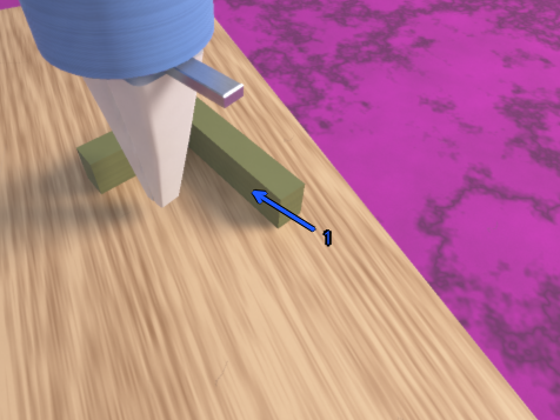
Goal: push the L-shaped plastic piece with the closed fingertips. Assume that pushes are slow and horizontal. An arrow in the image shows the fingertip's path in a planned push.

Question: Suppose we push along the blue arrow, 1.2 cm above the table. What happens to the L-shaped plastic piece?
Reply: It slides along with almost no turn.

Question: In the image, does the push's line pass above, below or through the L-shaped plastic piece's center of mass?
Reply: Through it

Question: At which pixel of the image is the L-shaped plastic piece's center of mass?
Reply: (195, 152)

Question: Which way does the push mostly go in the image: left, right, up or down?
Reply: left
